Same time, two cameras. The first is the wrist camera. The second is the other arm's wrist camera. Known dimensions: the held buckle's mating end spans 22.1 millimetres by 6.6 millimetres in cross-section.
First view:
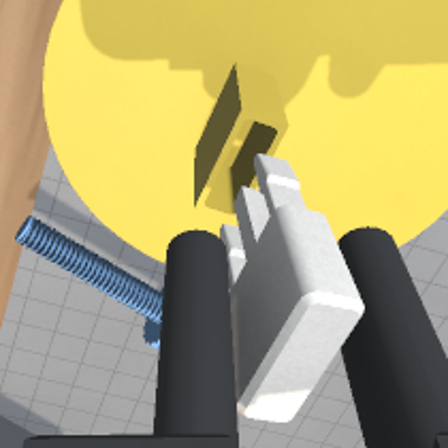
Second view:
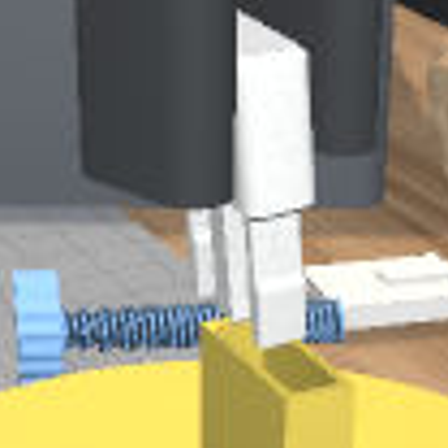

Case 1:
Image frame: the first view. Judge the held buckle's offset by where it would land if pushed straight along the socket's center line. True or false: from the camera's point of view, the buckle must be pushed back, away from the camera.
False

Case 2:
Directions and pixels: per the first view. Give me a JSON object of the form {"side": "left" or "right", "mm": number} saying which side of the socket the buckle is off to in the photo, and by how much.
{"side": "right", "mm": 2}

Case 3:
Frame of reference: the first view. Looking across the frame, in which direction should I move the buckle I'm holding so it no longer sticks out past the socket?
To the left.

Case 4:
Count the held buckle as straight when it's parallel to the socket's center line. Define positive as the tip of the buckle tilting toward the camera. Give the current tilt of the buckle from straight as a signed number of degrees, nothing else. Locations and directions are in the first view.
3

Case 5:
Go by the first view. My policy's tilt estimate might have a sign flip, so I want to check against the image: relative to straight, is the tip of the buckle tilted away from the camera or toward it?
The tip is tilted toward the camera.

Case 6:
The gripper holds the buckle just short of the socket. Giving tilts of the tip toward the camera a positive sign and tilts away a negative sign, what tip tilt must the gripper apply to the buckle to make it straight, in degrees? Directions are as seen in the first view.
-3°

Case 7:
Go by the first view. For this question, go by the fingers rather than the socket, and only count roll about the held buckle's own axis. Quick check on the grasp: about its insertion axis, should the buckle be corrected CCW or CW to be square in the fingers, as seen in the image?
CCW

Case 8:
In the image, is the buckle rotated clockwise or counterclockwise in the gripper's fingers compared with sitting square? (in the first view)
clockwise

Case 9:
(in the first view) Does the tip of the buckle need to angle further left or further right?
Further right

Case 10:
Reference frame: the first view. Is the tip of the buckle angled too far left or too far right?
Too far left

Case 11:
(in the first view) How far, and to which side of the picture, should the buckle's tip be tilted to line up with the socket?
5° to the right
